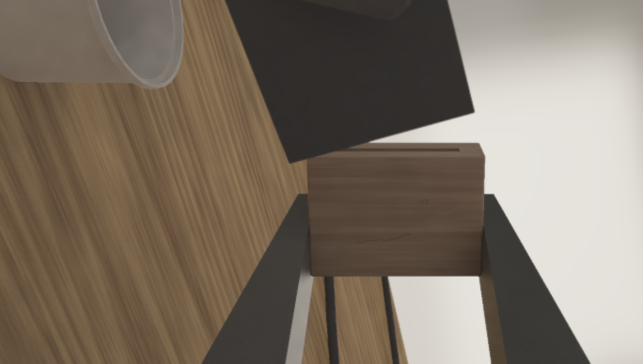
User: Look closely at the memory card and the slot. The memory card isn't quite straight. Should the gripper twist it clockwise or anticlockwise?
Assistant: clockwise

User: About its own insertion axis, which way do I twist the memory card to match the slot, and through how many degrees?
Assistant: Clockwise, through 2 degrees.

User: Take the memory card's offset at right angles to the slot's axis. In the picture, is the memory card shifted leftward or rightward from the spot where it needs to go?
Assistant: It's shifted leftward.

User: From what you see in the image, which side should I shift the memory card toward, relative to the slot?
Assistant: The right

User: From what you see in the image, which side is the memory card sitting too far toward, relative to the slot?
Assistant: The left

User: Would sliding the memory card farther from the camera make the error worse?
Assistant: No

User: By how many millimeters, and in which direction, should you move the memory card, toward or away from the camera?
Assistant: 49.2 mm away from the camera

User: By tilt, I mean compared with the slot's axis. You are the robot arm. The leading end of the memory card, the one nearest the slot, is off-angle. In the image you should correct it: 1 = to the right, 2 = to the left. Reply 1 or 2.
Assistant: 2

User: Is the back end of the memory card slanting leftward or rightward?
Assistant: It slants leftward.

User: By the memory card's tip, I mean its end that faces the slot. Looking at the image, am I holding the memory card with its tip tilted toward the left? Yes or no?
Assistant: No

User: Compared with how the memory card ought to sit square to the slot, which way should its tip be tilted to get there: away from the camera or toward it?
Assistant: Toward it

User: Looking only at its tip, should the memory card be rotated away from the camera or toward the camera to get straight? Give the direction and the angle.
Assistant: Toward the camera, 15°

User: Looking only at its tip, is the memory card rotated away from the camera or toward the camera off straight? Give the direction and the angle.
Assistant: Away from the camera, 15°
